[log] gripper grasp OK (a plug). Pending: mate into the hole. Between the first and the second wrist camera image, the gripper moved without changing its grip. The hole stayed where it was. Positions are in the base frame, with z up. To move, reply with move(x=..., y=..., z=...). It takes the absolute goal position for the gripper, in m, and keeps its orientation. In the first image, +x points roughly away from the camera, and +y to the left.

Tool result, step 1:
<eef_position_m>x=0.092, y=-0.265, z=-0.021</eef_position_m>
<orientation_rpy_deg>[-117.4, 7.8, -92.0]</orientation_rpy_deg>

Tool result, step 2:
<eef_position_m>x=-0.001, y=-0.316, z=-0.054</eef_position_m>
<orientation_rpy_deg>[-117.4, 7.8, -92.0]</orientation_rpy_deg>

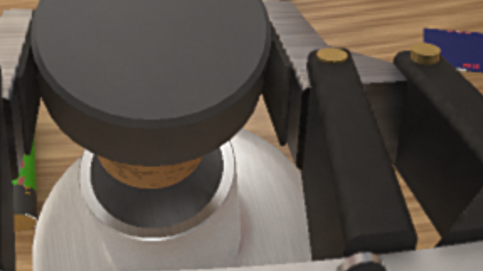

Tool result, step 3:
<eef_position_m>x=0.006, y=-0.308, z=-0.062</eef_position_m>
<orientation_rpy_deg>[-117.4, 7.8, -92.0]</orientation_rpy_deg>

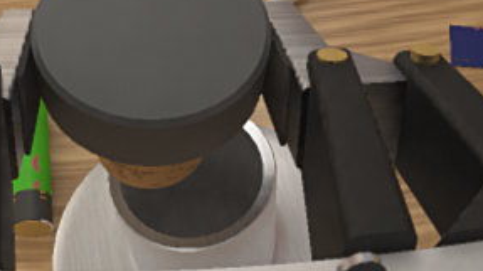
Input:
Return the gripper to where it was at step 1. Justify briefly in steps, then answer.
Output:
Now at x=0.006, y=-0.308, z=-0.062
Move by x=0.086, y=0.043, z=0.041
x: 0.006 + 0.086 = 0.092
y: -0.308 + 0.043 = -0.265
z: -0.062 + 0.041 = -0.021
So: move(x=0.092, y=-0.265, z=-0.021)
